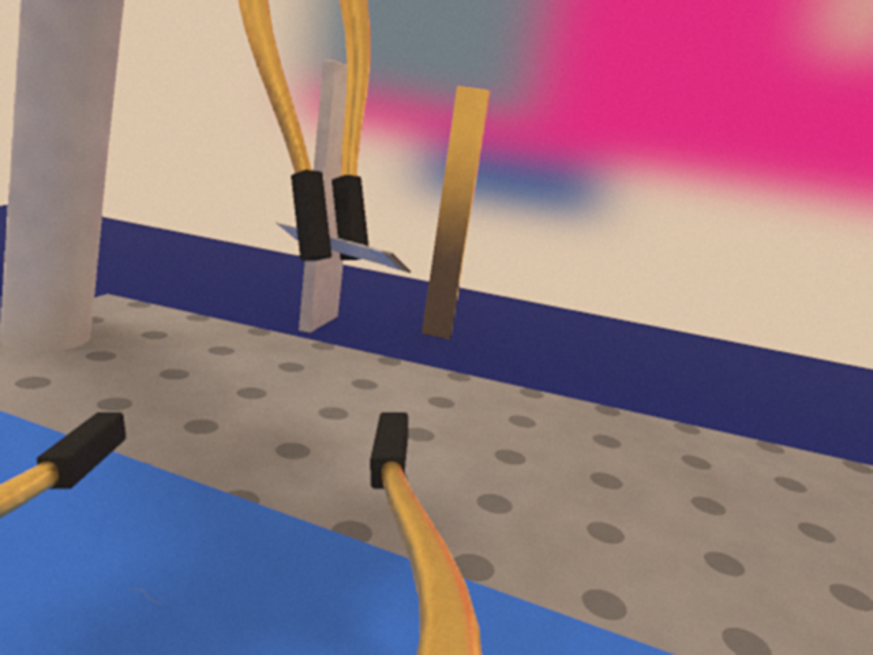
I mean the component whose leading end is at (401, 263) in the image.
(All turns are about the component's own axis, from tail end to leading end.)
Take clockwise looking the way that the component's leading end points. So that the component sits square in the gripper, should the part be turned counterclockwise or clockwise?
Clockwise
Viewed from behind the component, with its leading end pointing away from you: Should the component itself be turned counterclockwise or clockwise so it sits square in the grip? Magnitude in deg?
Clockwise, 31.2 degrees
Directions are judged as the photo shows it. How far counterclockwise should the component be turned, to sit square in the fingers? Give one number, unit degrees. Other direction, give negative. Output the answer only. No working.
31.2
